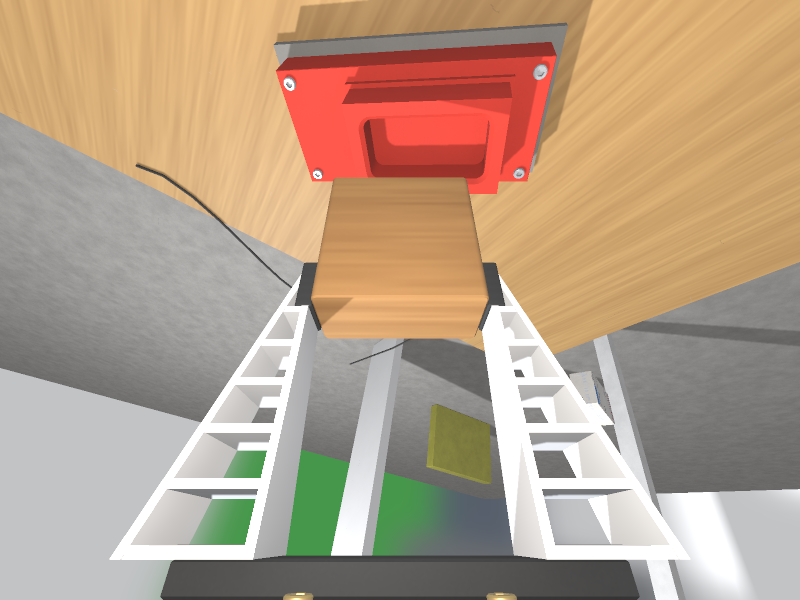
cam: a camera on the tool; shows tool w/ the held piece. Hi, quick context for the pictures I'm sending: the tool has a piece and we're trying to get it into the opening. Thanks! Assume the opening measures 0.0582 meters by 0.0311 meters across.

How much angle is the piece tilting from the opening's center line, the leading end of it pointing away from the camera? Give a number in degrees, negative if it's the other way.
0

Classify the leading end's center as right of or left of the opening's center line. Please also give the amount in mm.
left, 6.9 mm

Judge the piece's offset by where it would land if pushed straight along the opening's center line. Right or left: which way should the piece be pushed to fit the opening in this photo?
It should be pushed to the right.

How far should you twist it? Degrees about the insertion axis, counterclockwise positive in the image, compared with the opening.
+5

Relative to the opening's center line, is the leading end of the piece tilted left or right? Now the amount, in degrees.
left, 8 degrees
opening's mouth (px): (425, 152)
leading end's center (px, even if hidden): (400, 203)
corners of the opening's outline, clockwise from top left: (361, 121), (491, 117), (483, 180), (371, 181)
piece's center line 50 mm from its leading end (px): (400, 300)
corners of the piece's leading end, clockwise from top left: (333, 177), (466, 177), (457, 225), (342, 225)
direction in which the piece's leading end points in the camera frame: [0.00, -0.81, 0.58]
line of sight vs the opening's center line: 30 degrees

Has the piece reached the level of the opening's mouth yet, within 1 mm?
no
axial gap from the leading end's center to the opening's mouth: 38.9 mm
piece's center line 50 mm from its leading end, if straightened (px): (379, 297)
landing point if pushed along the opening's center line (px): (410, 153)
